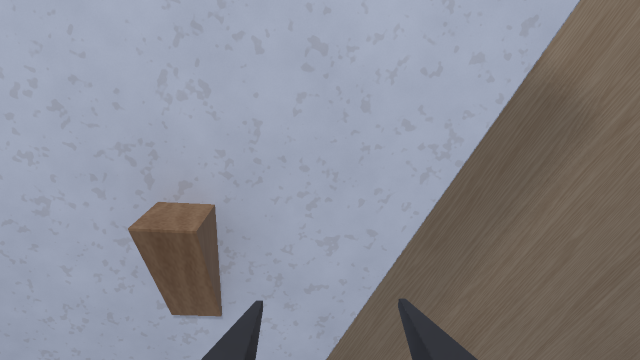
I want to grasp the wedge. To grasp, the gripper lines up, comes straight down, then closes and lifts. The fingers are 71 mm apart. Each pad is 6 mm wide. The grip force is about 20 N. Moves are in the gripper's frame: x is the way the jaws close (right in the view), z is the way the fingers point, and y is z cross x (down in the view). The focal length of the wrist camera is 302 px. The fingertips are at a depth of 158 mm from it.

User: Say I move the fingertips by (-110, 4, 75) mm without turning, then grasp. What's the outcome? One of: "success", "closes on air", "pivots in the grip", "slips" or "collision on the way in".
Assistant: success

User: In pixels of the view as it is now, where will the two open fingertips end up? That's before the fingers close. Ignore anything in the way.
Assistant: (130, 236) and (226, 235)

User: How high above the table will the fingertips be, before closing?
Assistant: 20 mm
